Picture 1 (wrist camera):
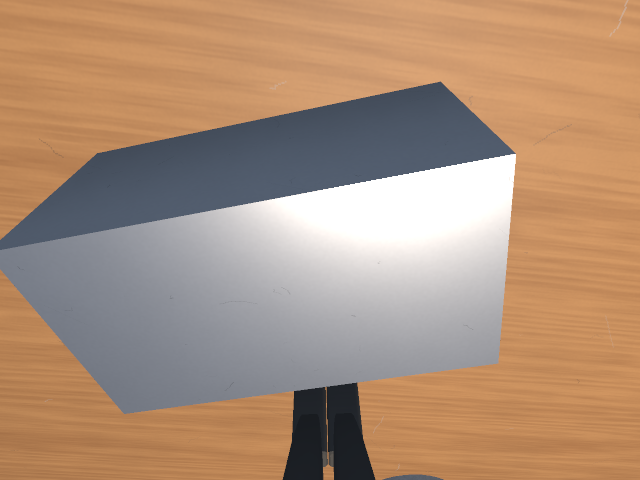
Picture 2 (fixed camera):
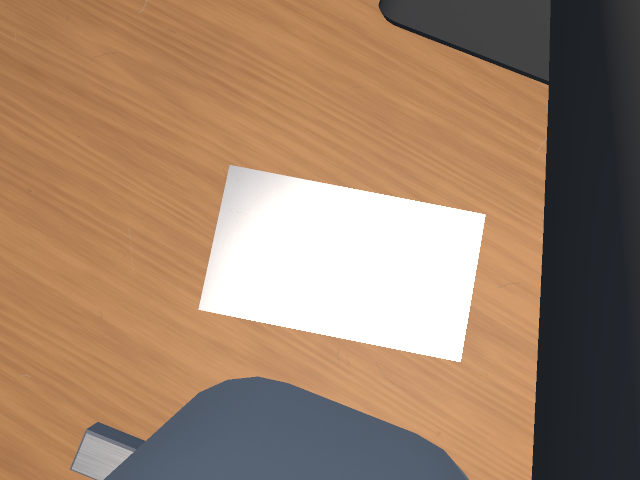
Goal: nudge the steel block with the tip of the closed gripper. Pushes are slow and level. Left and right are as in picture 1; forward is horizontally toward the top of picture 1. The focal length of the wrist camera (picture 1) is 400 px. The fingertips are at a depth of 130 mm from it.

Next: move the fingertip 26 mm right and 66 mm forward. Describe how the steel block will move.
It slides, and turns counterclockwise by about 35° (seen from above).
